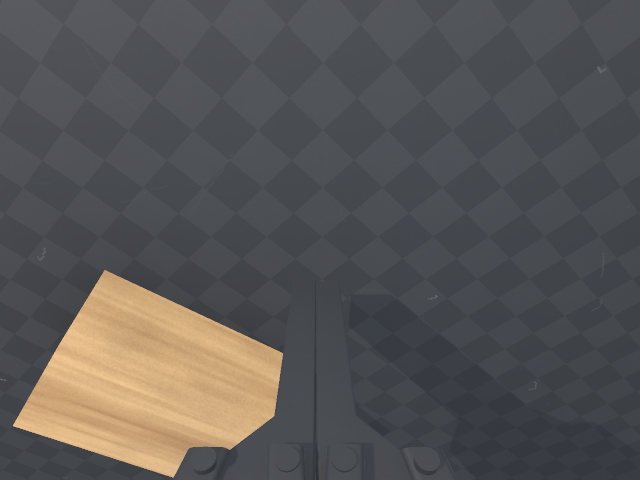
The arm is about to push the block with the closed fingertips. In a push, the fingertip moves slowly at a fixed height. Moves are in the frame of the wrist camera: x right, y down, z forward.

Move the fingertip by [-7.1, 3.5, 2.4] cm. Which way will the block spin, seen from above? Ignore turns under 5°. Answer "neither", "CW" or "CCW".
CCW

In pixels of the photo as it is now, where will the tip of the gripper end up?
[109, 392]

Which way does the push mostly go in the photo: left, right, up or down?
left

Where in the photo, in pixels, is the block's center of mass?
[171, 390]
